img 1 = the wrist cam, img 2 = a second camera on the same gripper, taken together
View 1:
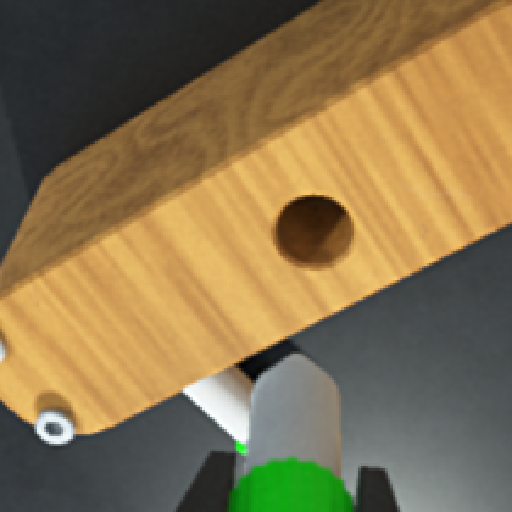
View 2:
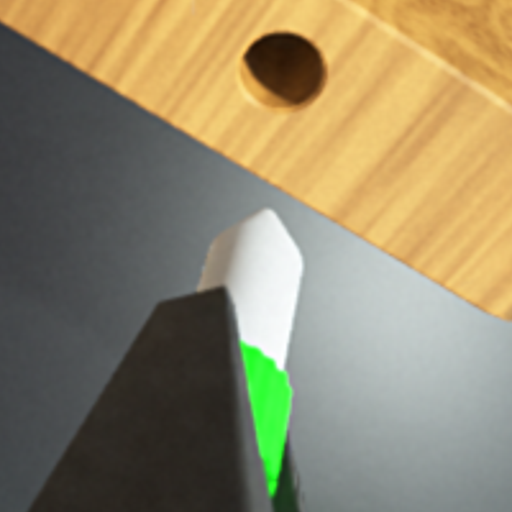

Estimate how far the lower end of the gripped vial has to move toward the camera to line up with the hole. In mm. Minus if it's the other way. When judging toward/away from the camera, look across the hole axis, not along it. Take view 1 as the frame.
-1
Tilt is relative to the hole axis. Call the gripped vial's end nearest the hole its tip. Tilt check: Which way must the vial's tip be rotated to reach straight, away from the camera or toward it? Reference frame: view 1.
The tip must be rotated 4.9° toward the camera.
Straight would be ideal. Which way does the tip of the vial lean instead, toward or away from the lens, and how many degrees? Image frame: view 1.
Away from the lens, 4.9°
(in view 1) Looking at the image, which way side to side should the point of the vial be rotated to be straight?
Right
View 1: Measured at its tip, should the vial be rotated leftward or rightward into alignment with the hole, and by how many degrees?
Rightward, 2.0°
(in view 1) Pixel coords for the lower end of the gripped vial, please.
(297, 362)
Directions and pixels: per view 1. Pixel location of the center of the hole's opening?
(314, 232)
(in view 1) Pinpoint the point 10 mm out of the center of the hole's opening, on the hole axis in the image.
(310, 267)
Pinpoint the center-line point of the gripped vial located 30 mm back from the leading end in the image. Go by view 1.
(291, 505)
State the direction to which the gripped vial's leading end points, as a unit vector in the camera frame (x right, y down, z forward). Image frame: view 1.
[0.05, -0.55, 0.84]
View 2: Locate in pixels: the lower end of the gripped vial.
(265, 218)
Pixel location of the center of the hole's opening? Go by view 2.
(281, 72)
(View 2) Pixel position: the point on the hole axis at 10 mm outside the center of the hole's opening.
(279, 108)
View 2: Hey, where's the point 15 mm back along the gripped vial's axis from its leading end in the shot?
(247, 294)
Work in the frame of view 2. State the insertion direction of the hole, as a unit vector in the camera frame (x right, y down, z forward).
[0.09, -0.61, 0.79]
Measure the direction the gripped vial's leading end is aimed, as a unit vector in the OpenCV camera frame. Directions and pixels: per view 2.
[0.18, -0.60, 0.78]
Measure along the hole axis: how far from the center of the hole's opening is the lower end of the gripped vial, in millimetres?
35 mm
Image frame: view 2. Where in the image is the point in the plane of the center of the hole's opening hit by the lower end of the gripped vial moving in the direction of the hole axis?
(274, 76)
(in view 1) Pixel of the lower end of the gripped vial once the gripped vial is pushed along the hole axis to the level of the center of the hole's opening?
(312, 225)
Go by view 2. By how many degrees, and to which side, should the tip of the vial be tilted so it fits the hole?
5.3° to the left
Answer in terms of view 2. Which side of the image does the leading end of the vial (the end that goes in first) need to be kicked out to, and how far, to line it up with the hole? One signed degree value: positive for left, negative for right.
5.3°
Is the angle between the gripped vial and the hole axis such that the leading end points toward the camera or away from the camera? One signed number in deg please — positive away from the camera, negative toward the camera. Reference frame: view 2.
0.1
